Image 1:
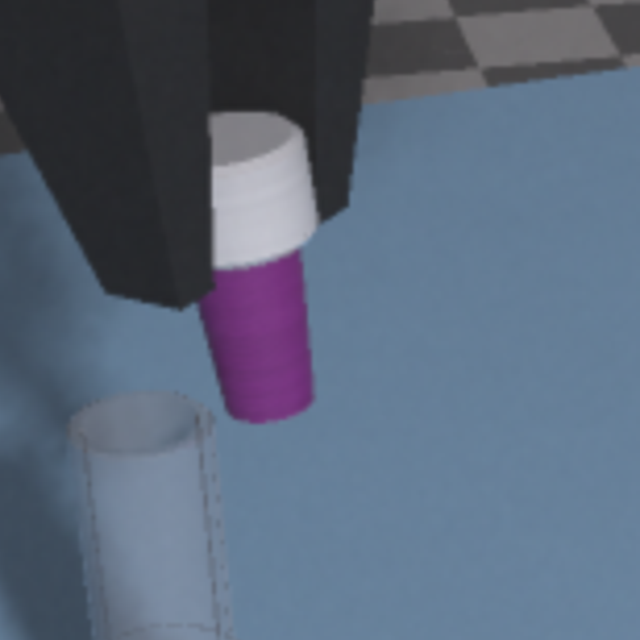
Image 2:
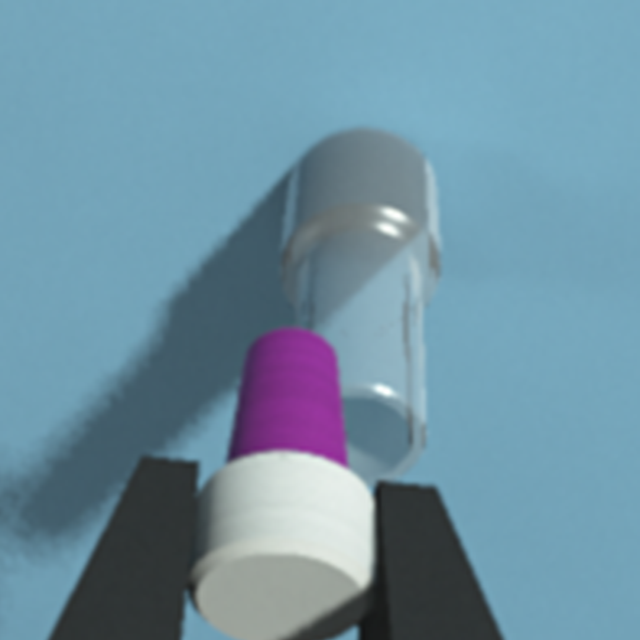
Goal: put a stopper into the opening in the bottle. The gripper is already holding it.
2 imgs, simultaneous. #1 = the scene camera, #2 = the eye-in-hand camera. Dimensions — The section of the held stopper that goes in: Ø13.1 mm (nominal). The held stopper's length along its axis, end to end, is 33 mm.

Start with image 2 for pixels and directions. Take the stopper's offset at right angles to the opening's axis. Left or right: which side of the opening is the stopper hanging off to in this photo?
left
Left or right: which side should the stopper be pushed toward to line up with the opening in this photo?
right
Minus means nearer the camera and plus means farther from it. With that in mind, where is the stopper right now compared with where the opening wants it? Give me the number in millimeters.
-13.4 mm
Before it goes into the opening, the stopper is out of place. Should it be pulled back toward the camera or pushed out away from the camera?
Pushed out
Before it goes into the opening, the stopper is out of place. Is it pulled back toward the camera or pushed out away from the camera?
Pulled back
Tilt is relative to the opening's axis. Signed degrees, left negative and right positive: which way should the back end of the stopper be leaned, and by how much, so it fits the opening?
-2°
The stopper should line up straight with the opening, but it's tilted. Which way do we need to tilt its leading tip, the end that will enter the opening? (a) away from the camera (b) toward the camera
a
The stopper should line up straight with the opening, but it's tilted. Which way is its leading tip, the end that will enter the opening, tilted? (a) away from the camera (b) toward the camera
b
